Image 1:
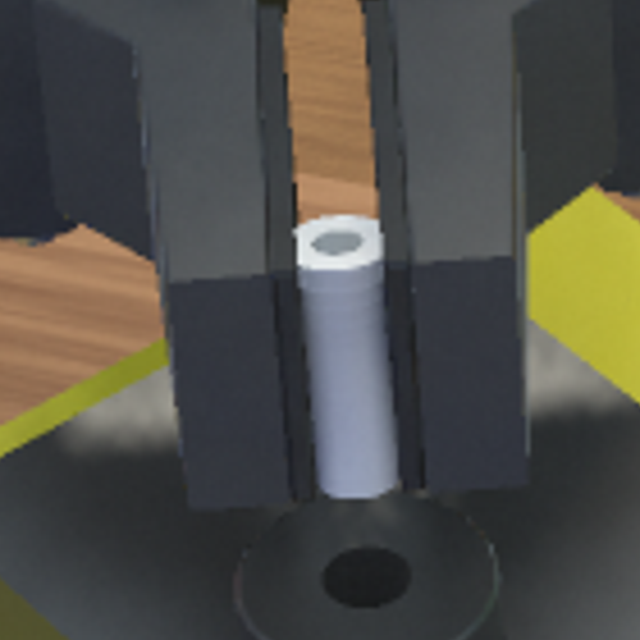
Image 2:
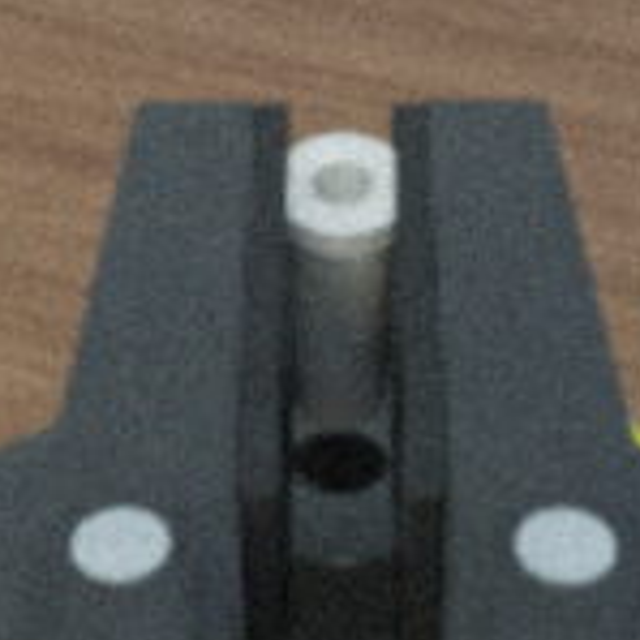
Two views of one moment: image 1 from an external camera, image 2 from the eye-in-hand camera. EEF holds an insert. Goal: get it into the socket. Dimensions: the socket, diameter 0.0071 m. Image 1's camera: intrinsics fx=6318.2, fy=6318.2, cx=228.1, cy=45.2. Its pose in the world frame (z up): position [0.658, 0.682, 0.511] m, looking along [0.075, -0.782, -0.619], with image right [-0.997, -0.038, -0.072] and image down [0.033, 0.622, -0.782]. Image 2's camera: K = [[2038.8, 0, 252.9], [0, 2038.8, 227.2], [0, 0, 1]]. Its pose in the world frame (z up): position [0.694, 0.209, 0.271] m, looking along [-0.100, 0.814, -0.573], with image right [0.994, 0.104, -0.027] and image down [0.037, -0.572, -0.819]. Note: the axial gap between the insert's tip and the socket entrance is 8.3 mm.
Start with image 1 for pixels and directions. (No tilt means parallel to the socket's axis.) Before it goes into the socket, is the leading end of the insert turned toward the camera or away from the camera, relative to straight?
toward

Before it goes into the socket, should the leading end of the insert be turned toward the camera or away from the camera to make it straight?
away

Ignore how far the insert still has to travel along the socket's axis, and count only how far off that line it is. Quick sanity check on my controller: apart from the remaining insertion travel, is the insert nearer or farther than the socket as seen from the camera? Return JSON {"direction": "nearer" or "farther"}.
{"direction": "farther"}

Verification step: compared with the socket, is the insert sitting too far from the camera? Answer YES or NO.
YES

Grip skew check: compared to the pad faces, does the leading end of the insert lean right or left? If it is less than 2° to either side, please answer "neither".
neither
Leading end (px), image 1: [358, 478]
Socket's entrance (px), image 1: [366, 577]
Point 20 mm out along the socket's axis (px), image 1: [351, 386]
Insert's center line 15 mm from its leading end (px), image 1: [343, 310]
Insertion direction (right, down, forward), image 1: [0.07, 0.78, 0.62]
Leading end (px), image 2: [340, 395]
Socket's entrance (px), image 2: [340, 461]
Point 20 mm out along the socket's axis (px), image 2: [339, 236]
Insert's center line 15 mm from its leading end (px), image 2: [341, 248]
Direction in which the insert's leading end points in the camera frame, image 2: [0.02, 0.69, 0.73]
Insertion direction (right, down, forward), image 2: [0.03, 0.82, 0.57]
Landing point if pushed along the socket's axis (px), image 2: [340, 484]
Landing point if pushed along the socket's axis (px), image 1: [364, 555]
